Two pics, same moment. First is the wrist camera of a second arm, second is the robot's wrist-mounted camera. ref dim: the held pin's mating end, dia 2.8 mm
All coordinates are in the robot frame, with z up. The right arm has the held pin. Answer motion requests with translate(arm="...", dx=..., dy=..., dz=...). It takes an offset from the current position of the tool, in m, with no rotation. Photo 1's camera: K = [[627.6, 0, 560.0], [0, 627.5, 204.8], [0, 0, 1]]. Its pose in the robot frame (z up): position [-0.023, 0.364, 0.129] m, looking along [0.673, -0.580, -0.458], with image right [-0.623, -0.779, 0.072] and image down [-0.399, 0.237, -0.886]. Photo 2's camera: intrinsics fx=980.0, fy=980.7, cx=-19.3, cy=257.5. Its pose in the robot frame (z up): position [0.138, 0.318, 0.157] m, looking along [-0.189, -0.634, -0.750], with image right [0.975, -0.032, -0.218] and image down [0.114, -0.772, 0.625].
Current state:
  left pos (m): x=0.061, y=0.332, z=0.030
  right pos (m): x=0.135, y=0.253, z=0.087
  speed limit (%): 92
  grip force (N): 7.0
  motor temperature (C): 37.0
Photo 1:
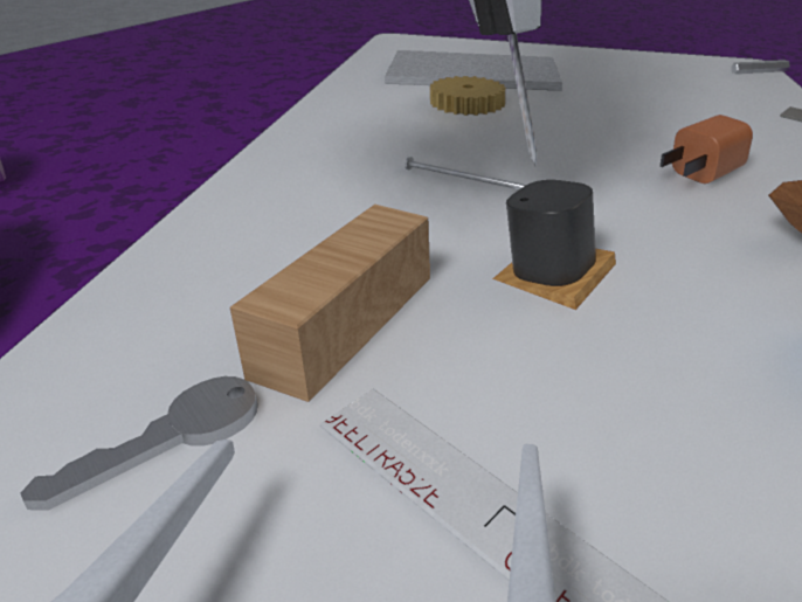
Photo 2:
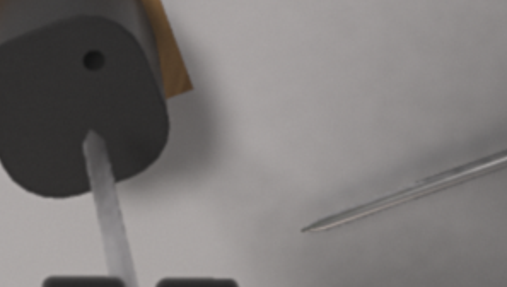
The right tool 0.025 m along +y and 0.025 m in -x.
translate(arm="right", dx=-0.025, dy=0.025, dz=0.000)
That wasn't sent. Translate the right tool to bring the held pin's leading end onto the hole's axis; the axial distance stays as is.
translate(arm="right", dx=0.000, dy=0.005, dz=0.000)
